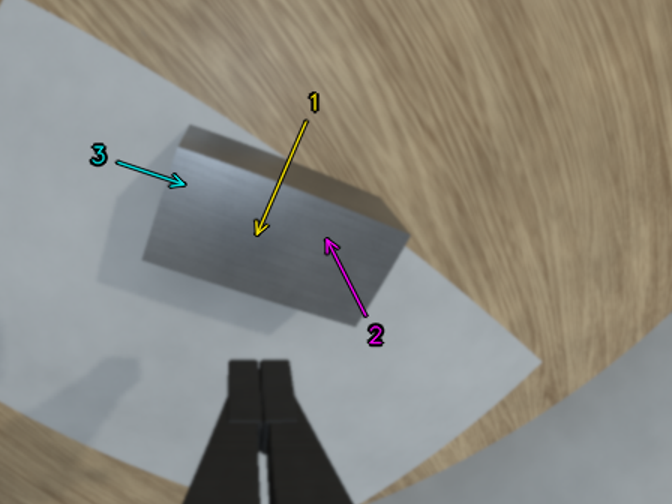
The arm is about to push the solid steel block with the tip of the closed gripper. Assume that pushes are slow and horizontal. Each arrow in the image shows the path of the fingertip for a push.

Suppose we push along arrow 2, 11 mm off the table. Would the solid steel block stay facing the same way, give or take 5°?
No
